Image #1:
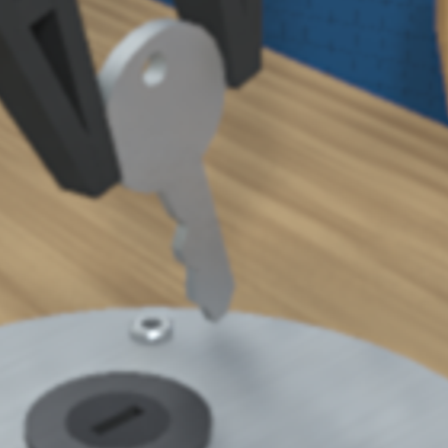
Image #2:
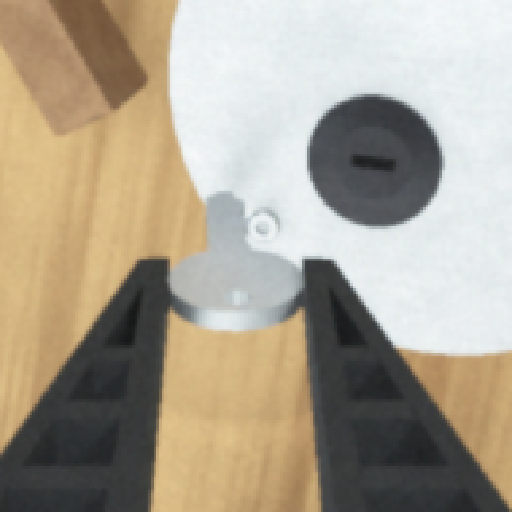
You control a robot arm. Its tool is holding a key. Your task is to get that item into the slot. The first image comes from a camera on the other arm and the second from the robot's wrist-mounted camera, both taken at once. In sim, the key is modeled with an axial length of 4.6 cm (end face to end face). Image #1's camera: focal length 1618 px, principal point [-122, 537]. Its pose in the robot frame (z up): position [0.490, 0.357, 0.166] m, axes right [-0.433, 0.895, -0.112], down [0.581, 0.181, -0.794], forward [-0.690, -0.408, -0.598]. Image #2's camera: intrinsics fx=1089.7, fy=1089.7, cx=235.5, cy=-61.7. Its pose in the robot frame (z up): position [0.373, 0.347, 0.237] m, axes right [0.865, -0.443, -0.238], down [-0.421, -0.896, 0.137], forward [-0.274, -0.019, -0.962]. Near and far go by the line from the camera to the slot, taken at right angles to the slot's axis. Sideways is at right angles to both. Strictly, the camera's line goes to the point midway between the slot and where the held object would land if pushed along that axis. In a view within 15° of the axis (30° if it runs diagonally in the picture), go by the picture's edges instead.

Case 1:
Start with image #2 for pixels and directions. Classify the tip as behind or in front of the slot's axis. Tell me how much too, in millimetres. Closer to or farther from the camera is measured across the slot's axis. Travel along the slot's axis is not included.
Behind, 19.3 mm

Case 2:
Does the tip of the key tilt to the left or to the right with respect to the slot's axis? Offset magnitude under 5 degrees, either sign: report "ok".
Left

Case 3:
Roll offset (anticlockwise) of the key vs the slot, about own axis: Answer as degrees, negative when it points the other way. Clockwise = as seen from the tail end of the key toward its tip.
3

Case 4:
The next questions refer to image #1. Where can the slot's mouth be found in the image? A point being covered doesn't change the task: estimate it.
[117, 420]

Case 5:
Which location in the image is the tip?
[216, 316]

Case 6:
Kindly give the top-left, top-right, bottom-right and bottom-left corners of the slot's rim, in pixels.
[88, 428], [134, 405], [146, 412], [99, 435]

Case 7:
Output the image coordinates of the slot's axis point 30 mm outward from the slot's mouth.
[111, 207]

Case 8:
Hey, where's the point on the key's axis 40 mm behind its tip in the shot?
[149, 77]

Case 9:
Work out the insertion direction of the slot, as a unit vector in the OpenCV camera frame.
[0.11, 0.79, 0.60]

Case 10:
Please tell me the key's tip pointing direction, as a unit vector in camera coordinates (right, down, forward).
[0.35, 0.64, 0.68]

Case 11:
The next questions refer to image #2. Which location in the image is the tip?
[225, 195]

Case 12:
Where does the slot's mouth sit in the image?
[373, 163]

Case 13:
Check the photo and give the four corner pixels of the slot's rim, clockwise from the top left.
[351, 154], [395, 159], [395, 171], [351, 166]

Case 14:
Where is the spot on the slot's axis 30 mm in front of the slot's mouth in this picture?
[350, 229]

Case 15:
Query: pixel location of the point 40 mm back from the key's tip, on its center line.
[237, 301]

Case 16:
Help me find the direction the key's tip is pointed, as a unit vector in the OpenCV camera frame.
[-0.05, -0.16, 0.99]

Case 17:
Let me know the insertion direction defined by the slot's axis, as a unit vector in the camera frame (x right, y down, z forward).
[0.24, -0.14, 0.96]

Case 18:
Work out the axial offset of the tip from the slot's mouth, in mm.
0.5 mm

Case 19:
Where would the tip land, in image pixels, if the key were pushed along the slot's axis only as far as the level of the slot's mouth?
[226, 194]

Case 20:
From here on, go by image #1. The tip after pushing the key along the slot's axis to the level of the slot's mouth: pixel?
[216, 319]
